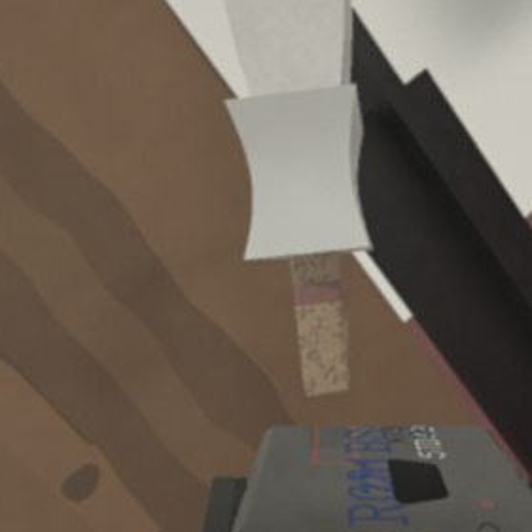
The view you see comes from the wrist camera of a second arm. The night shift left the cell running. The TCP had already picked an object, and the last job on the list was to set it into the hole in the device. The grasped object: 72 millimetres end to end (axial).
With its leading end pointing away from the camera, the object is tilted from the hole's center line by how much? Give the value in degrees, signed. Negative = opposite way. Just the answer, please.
-4
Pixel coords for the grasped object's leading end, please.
(331, 384)
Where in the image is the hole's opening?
(417, 479)
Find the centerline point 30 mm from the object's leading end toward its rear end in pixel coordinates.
(302, 101)
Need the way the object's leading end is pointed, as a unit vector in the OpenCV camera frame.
[0.10, 0.97, 0.21]
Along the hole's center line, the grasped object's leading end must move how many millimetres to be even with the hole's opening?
11.6 mm
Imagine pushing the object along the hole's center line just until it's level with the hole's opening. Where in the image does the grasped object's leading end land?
(331, 479)
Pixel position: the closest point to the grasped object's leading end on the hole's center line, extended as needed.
(420, 384)
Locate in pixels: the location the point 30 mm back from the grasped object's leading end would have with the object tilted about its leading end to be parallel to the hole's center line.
(330, 96)
